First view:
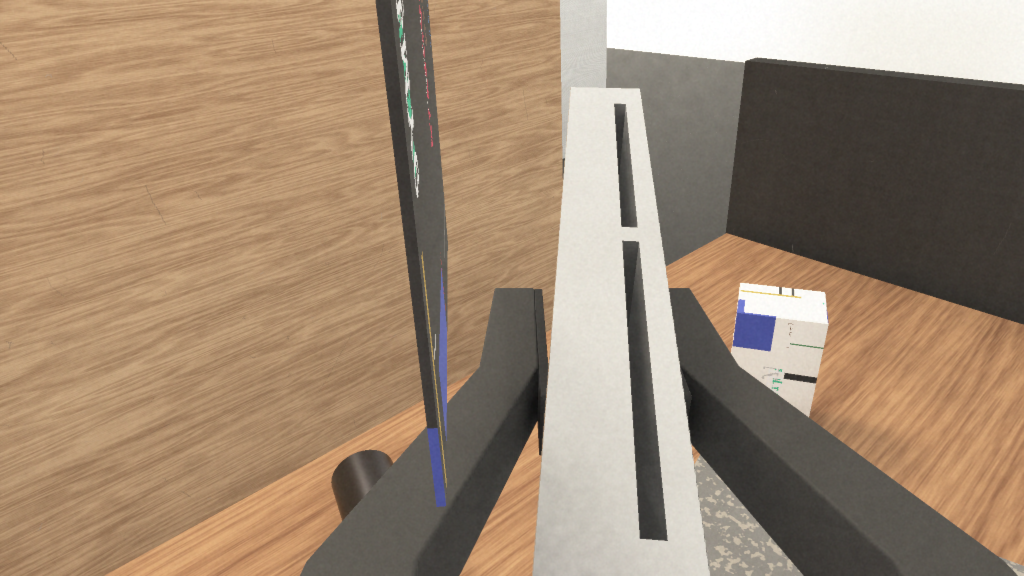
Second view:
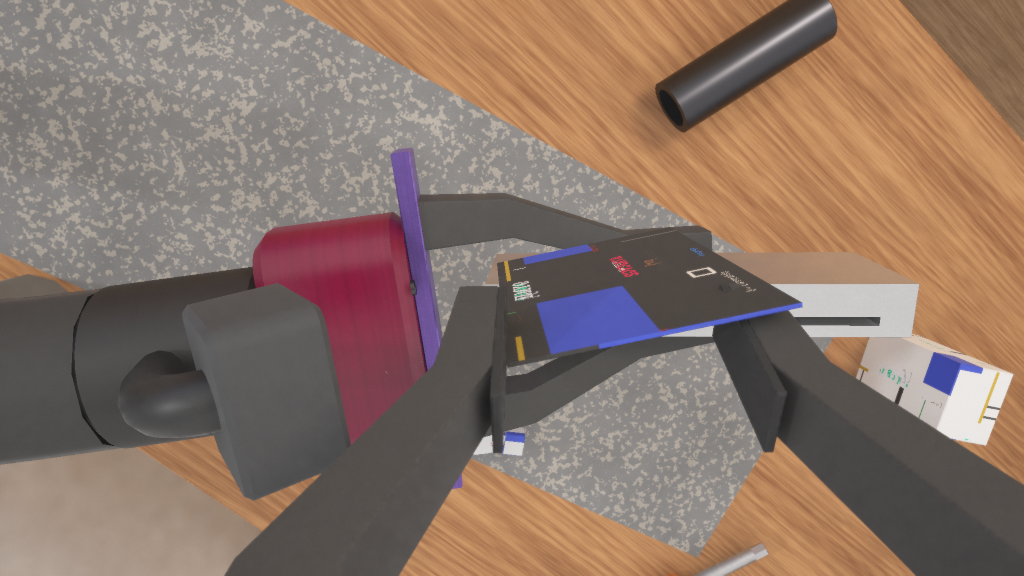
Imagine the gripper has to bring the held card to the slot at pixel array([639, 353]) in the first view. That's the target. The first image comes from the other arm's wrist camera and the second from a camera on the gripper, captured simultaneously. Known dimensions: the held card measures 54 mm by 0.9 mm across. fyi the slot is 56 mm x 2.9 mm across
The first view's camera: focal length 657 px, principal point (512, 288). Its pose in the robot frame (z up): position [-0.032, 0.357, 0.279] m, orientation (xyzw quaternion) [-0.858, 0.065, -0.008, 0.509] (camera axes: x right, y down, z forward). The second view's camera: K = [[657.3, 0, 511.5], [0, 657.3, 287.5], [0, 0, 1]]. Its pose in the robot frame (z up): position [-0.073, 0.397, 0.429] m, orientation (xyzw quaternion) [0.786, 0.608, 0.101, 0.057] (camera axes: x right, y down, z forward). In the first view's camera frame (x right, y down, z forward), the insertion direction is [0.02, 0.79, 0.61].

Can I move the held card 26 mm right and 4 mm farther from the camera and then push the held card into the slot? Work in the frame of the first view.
Not yet. Tilt the held card's back end 5.9 deg closer to the camera, pivoting on its tip. Turn it 10.4 deg clockwise, as seen from its back end. Then make that move, and guide it straight in.

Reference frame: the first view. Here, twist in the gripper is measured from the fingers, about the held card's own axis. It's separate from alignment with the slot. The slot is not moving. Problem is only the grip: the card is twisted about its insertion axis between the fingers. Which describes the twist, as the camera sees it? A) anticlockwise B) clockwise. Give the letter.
A
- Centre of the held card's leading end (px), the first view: (443, 339)
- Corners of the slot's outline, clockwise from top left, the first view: (622, 240), (639, 241), (667, 541), (639, 538)
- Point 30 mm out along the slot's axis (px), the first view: (667, 152)
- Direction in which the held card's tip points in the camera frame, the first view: [0.02, 0.85, 0.53]
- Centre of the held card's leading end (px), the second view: (583, 246)
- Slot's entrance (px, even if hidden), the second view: (598, 321)
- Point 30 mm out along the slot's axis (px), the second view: (605, 354)
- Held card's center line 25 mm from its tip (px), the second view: (597, 263)
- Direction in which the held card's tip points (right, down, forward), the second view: [-0.04, -0.25, 0.97]
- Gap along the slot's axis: 5 mm
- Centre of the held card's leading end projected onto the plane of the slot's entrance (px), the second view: (582, 242)
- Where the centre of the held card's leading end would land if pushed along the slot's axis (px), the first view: (446, 369)
